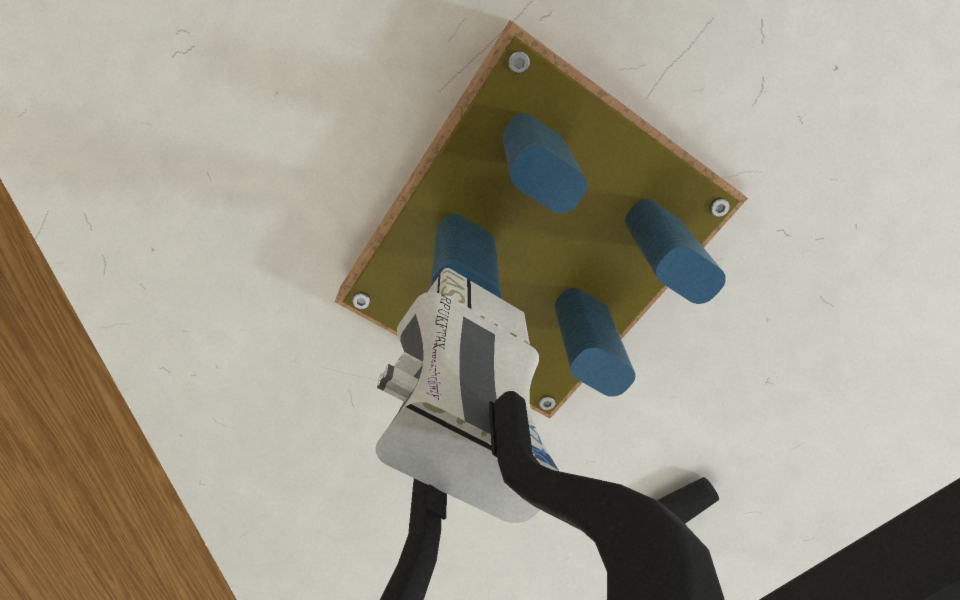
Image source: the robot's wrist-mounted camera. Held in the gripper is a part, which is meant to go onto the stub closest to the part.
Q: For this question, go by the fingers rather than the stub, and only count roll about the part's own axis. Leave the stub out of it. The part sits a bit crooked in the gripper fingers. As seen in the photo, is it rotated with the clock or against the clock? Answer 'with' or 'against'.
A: against

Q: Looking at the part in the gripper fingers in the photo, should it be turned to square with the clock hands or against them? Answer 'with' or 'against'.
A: with

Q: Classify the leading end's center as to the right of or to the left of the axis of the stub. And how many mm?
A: 0.7 mm right

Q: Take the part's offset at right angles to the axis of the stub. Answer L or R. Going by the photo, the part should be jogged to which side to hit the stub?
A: L

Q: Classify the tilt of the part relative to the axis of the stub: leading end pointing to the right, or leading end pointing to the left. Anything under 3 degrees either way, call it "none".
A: none

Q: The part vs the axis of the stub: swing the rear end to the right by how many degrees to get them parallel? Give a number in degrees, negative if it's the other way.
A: 0

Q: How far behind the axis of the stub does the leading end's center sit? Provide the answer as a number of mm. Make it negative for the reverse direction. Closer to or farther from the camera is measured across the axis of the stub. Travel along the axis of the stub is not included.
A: -0.3

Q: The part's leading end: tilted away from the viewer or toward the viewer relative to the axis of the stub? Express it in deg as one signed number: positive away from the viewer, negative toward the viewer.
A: 0

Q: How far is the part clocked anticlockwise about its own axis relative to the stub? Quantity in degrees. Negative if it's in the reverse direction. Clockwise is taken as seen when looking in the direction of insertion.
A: 0

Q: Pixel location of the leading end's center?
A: [468, 314]

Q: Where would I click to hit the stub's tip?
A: [466, 292]

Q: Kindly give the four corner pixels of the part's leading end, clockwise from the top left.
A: [445, 265], [526, 313], [489, 359], [410, 315]

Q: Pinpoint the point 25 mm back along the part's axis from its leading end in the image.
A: [469, 363]

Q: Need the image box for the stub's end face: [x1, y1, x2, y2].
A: [430, 264, 501, 319]

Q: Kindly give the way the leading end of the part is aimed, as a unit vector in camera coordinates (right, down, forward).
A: [-0.02, -0.46, 0.89]

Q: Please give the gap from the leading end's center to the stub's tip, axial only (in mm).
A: 14.0

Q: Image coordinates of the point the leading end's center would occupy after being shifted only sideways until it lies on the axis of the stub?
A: [466, 315]

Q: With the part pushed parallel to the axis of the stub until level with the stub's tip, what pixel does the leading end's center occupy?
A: [468, 291]
